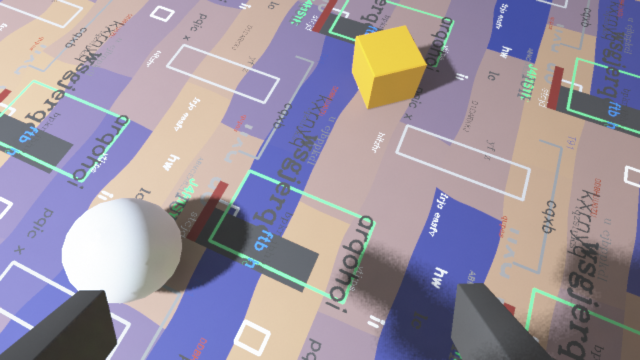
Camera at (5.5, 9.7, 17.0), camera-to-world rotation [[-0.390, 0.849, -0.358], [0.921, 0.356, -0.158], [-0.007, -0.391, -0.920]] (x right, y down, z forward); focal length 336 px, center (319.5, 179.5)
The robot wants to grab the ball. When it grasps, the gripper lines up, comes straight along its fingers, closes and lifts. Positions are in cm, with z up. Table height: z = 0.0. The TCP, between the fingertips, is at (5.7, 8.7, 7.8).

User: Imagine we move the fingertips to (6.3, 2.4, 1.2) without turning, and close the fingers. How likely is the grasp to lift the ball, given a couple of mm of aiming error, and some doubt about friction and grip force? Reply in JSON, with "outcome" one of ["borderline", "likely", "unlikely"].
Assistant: {"outcome": "borderline"}

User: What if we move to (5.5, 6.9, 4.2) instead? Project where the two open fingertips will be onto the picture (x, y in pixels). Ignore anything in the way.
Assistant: (131, 293) and (371, 289)
